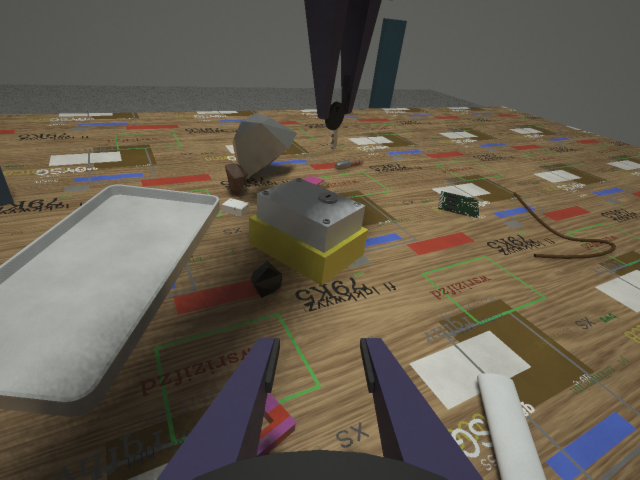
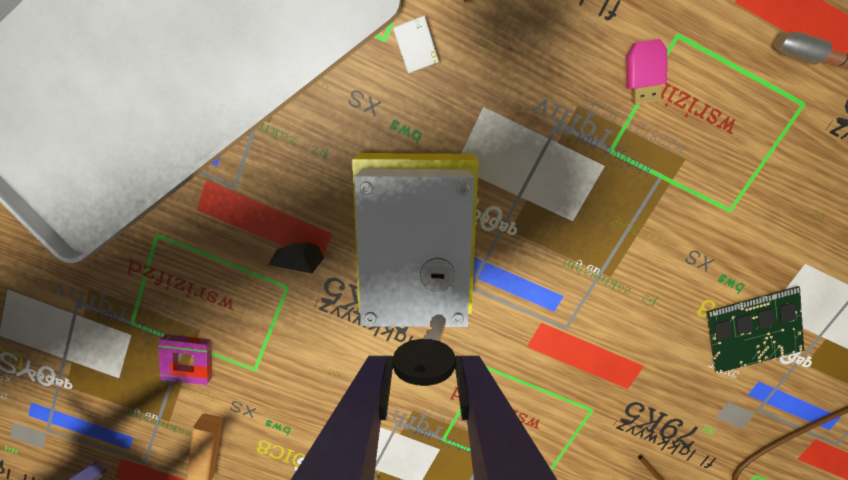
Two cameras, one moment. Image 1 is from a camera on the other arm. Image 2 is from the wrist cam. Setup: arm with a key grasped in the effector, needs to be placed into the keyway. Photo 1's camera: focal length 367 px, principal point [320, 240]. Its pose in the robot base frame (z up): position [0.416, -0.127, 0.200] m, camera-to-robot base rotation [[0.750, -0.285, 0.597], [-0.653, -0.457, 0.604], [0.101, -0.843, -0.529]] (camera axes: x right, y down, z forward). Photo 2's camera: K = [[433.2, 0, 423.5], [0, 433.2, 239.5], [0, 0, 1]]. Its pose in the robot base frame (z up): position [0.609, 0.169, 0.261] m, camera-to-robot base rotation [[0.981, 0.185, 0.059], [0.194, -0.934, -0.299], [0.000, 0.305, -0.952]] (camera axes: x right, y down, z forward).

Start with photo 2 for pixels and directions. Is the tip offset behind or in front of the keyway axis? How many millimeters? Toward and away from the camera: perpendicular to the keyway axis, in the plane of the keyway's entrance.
0 mm

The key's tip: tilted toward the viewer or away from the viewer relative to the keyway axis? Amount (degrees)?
3.3° toward

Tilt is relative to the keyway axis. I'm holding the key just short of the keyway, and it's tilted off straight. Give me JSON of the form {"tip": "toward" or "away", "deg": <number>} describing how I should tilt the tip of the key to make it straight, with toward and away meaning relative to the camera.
{"tip": "away", "deg": 3.3}

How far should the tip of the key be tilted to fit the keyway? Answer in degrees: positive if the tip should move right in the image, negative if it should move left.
-13.1°

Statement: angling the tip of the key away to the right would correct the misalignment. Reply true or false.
false
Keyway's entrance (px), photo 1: [328, 196]
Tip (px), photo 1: [333, 148]
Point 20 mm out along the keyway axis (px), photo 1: [330, 175]
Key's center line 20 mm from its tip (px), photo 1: [334, 126]
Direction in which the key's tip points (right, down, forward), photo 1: [-0.02, 0.71, 0.70]
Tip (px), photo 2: [439, 316]
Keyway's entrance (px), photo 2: [437, 276]
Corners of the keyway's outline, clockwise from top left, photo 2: [431, 273], [444, 273], [444, 278], [431, 278]
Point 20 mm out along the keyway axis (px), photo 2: [438, 292]
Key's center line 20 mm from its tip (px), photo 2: [429, 345]
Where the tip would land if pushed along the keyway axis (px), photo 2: [436, 275]
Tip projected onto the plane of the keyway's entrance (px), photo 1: [327, 196]

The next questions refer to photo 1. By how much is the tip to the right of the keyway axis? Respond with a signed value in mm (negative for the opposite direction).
-1

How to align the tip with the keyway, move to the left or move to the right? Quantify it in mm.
1 mm right

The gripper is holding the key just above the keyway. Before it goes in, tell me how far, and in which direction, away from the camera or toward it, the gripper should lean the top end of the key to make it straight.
13.0 degrees, away from the camera

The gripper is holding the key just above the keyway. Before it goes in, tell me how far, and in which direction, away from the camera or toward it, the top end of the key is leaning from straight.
13.0 degrees, toward the camera
